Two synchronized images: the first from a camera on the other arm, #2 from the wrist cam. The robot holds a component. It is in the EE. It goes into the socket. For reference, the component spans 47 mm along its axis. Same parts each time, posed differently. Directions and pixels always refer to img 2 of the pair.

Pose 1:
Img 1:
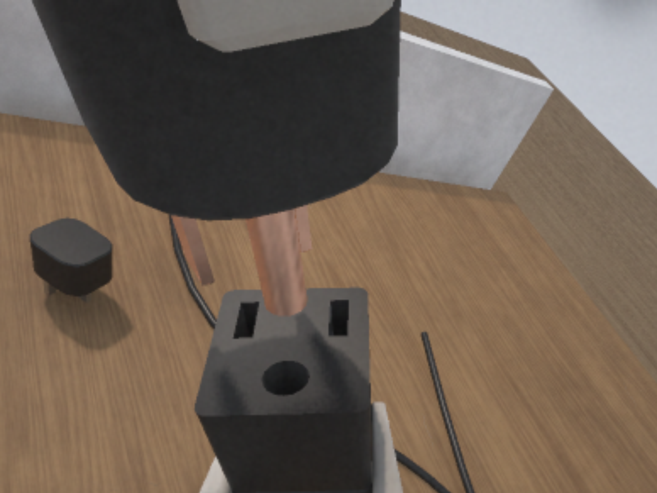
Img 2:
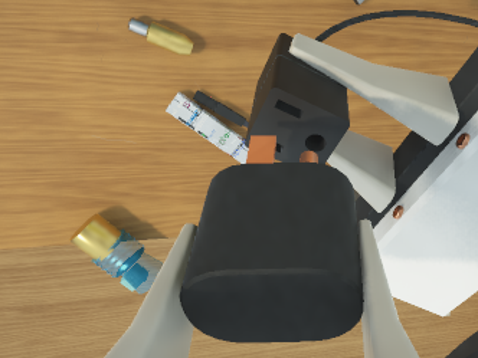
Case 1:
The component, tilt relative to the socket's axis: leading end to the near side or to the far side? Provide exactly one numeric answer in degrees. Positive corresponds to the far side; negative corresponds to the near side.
0
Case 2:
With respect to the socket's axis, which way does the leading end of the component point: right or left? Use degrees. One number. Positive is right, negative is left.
0
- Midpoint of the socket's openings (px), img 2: [296, 134]
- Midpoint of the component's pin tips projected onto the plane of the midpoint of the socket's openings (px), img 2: [288, 136]

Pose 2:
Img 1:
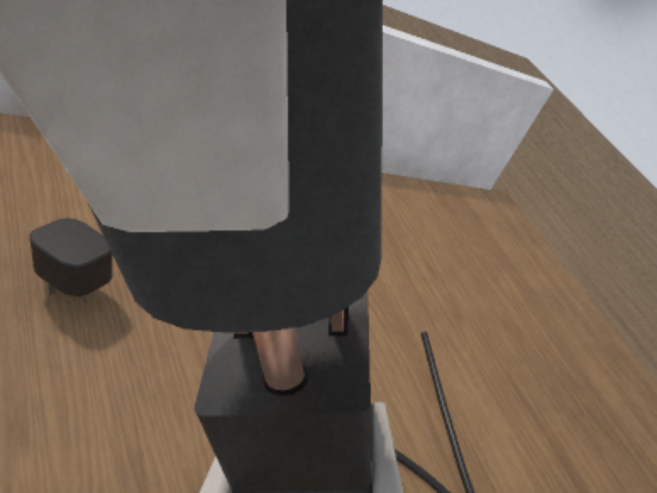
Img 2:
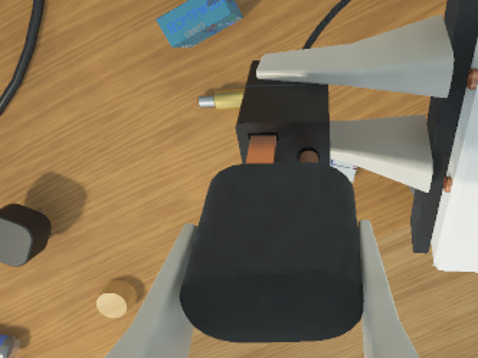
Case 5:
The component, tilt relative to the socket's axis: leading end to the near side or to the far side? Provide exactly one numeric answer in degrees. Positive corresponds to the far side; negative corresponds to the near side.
0
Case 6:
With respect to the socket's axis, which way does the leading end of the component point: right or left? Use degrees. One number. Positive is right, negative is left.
0
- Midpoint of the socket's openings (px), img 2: [285, 156]
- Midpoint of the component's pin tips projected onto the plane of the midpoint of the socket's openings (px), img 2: [286, 157]
